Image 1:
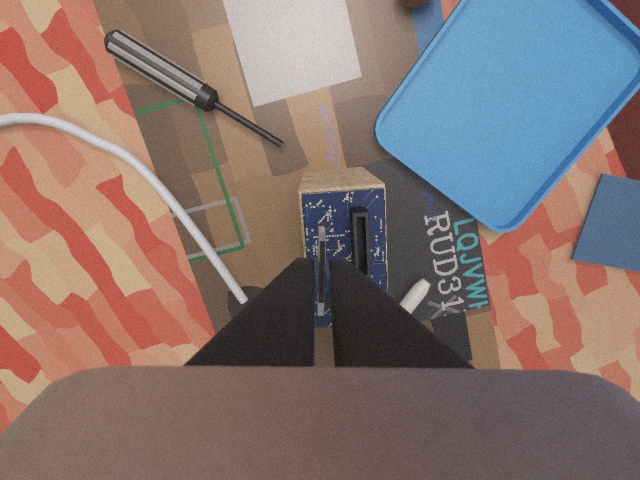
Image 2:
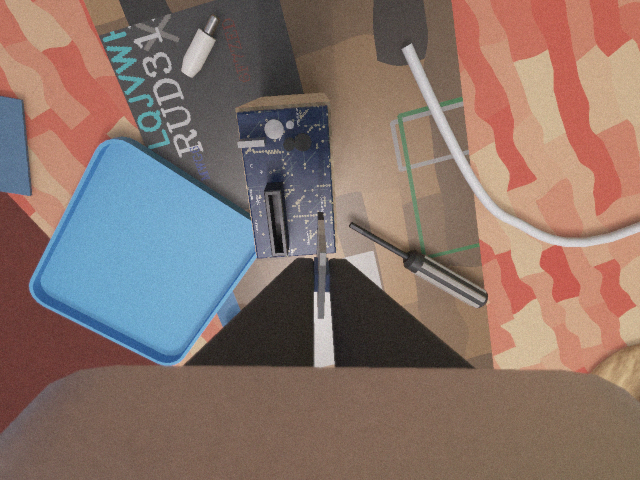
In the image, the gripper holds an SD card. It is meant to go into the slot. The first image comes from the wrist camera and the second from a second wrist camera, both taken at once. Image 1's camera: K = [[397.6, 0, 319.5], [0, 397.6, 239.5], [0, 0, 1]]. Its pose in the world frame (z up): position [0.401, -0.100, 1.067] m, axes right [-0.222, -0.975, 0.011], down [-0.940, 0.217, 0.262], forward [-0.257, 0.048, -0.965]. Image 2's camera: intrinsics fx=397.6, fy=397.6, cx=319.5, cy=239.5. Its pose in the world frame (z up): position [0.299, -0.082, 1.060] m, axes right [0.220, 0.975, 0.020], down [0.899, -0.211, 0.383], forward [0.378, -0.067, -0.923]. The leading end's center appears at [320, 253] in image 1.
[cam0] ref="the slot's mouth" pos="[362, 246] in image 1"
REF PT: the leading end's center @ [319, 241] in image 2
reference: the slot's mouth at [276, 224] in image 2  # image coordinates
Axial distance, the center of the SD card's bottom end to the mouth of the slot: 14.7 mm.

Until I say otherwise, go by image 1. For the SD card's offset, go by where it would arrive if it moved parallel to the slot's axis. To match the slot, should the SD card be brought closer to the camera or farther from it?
Farther

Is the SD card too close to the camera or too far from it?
Too close

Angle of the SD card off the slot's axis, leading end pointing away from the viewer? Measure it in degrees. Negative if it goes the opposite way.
+3.2

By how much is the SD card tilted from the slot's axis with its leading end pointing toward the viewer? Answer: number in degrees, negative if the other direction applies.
-3.2

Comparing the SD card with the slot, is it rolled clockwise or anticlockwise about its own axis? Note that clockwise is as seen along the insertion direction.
clockwise

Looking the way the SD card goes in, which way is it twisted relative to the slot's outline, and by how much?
Clockwise, 5.3°

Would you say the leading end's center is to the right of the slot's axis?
no

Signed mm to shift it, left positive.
-16.8 mm
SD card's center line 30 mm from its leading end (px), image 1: [321, 277]
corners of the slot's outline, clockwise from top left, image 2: [268, 195], [277, 194], [283, 252], [275, 253]
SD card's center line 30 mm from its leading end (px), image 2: [321, 283]
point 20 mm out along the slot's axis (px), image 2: [271, 243]
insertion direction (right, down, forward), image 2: [-0.02, -0.38, 0.92]
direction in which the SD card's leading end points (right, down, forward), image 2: [-0.02, -0.43, 0.90]
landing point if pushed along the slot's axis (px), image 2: [319, 227]
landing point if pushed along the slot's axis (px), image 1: [320, 243]
